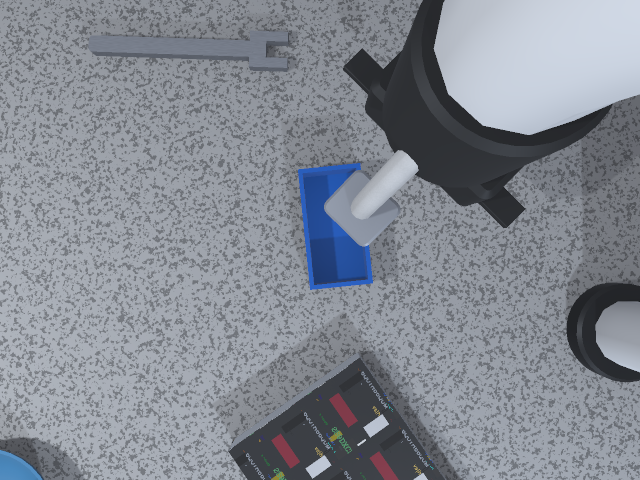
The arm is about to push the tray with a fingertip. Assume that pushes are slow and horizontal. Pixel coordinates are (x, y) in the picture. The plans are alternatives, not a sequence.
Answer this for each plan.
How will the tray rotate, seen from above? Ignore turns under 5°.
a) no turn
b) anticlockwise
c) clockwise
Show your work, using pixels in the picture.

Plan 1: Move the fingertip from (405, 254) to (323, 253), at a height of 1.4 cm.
Center of mass: (334, 227)
Looking along the push, its line passes 2.5 cm left of the center of mass.
Pushing on the left turns it clockwise.
Answer: c

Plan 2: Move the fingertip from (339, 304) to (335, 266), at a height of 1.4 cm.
Center of mass: (334, 227)
Looking along the push, its line passes 0.3 cm left of the center of mass.
That leaves almost no lever to turn it.
Answer: a

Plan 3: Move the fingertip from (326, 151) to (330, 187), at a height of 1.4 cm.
Center of mass: (334, 227)
Looking along the push, its line passes 0.1 cm right of the center of mass.
That leaves almost no lever to turn it.
Answer: a

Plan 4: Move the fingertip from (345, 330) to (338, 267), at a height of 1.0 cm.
Center of mass: (334, 227)
The line of the push goes through the center of mass.
That leaves almost no lever to turn it.
Answer: a
